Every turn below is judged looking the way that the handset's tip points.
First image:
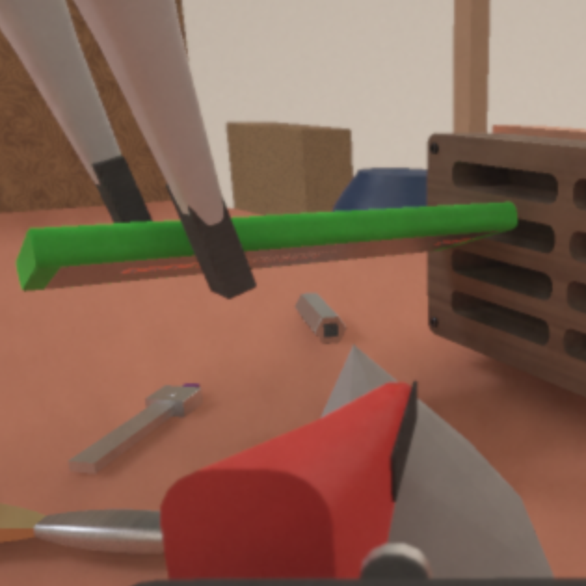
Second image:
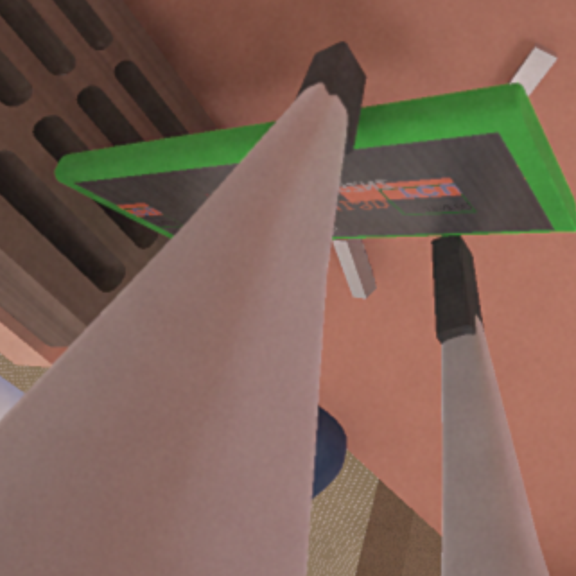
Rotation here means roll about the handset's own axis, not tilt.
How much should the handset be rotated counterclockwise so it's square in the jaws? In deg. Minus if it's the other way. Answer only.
-19
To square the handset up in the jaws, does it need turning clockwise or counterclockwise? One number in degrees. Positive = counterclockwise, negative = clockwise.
-19
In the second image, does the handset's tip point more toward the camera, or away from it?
Away
